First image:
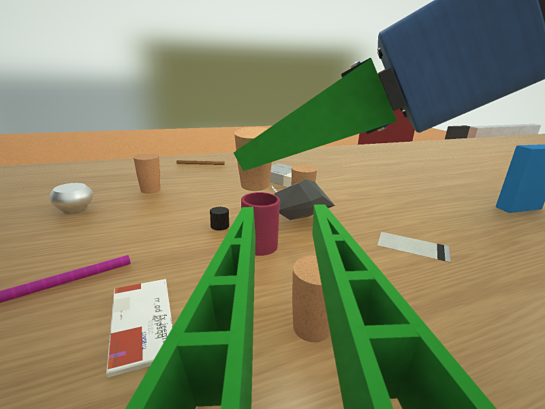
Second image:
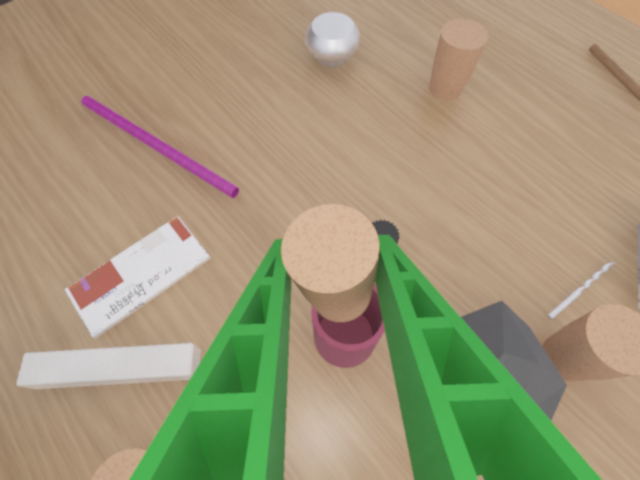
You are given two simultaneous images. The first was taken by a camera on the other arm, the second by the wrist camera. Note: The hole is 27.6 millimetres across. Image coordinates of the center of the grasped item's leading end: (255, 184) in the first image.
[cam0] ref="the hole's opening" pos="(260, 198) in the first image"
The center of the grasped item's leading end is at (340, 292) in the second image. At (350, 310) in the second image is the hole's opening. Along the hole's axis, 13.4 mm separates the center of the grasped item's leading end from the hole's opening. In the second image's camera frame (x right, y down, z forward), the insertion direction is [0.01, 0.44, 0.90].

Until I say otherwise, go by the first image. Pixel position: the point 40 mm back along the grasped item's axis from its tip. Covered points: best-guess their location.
(253, 135)

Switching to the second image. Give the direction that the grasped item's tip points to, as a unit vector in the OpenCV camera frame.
[0.12, 0.44, 0.89]

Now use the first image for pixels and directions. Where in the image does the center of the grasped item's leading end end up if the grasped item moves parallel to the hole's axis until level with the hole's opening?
(255, 200)

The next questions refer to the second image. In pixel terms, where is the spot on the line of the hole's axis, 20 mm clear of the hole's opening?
(353, 295)

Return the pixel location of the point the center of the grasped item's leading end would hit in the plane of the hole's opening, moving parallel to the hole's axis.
(339, 303)

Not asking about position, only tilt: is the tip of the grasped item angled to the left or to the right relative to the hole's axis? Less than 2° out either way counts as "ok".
right

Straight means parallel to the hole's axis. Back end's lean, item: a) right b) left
b

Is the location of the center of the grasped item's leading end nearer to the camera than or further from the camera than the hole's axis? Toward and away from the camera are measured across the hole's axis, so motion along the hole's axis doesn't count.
further

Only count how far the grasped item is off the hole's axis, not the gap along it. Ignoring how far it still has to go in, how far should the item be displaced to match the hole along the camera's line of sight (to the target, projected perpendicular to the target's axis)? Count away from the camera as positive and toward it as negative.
-2.4 mm

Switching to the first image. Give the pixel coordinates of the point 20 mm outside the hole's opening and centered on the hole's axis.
(261, 175)

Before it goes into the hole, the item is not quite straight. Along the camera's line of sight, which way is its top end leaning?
Toward the camera

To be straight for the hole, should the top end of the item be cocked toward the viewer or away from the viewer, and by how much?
Away from the viewer, 6°

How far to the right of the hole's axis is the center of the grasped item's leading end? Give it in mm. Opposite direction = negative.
-4.5
